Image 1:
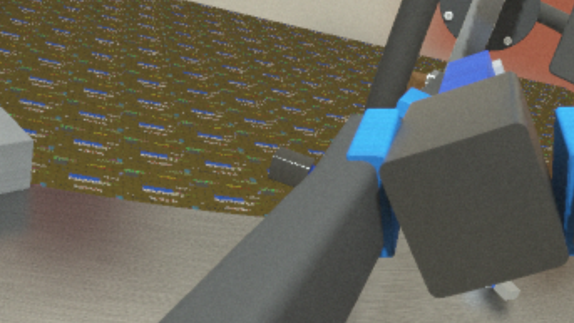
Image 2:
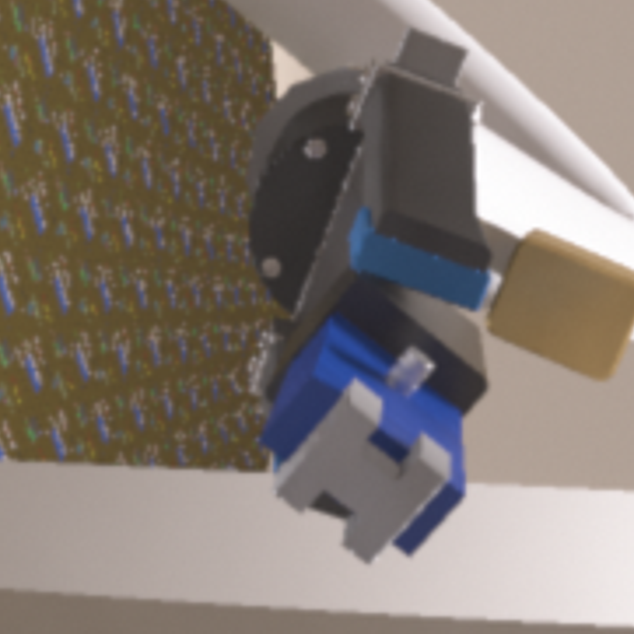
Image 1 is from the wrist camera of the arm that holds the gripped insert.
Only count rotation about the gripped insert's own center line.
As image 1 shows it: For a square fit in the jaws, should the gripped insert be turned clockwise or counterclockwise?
clockwise

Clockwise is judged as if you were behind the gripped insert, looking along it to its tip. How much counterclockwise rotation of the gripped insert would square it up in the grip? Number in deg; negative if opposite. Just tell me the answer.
-18
